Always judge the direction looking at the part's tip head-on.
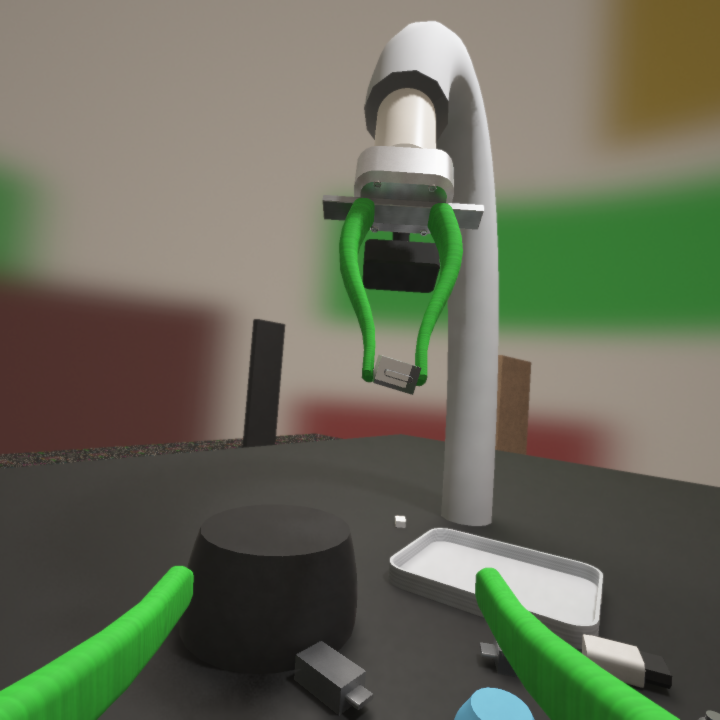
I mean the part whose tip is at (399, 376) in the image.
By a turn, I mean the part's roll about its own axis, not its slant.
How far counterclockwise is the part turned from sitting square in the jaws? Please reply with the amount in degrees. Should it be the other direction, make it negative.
-13

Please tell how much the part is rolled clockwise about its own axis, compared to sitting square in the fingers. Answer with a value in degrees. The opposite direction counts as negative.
13
